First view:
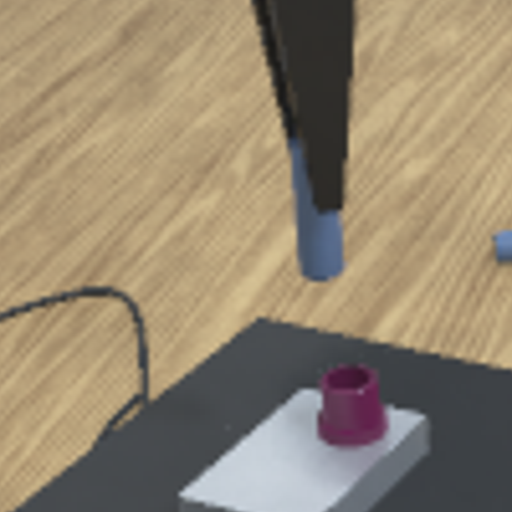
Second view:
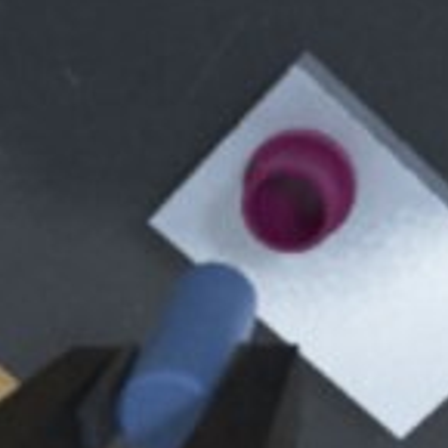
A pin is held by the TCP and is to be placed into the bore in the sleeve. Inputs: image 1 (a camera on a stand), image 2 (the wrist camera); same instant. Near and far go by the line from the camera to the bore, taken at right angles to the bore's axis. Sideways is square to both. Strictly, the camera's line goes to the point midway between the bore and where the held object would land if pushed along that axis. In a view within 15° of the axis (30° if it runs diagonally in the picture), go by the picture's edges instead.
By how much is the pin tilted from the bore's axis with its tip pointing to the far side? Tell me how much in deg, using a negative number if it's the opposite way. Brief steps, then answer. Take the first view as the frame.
If it were straight, the pin would be seen about 64° from end-on
It's seen about 61° from end-on
Its tail end leans 64 - 61 = 3° to the near side, so its tip points to the far side
Answer: 3

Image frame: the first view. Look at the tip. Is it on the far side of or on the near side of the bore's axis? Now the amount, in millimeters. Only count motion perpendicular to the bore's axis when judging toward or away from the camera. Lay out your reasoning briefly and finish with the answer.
The first view: tip at (321, 271), bore at (348, 378)
The second view: tip at (216, 299), bore at (287, 210)
Let g be the gap along the axis, d the offset away from the first view's camera, and s the offset to the right in the first view
s ≈ -4.6 mm
In the first view it looks 29.3 mm out along the axis: 0.88 g + 0.48 d = 29.3
In the second view it looks -3.1 mm across the axis (right is positive): -0.94 d - 0.33 s = -3.1
Solving: g = 30.6 mm, d = 4.9 mm
Answer: 4.9 mm to the far side

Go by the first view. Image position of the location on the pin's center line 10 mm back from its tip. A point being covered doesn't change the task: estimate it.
(319, 239)

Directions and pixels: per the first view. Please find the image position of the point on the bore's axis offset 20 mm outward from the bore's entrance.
(342, 313)

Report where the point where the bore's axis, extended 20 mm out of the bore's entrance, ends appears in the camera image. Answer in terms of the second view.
(265, 251)

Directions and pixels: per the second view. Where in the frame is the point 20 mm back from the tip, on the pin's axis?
(194, 353)

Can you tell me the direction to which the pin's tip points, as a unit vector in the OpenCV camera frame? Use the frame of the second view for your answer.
[-0.06, -0.41, 0.91]

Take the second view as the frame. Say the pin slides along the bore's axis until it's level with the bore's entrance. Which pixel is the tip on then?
(255, 230)

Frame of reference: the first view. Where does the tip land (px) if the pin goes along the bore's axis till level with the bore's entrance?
(331, 371)
